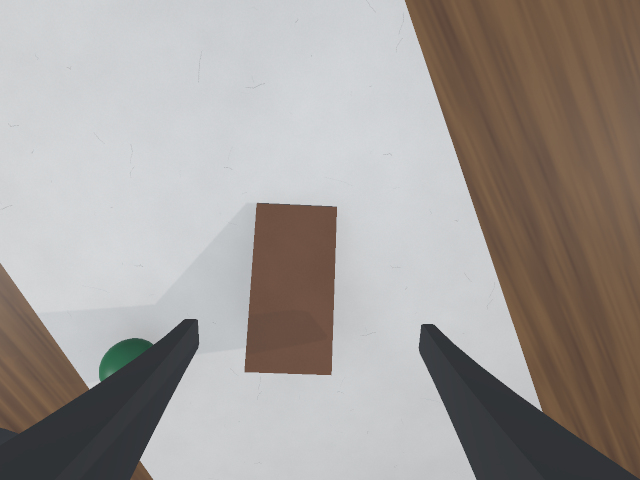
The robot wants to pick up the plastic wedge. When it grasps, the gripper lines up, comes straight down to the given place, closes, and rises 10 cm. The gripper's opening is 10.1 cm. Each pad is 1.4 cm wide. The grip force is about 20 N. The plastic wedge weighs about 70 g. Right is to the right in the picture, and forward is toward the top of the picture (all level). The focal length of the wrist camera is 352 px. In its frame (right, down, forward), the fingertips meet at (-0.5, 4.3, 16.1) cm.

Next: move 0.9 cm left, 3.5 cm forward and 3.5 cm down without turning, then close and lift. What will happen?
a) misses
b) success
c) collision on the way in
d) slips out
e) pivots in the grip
a
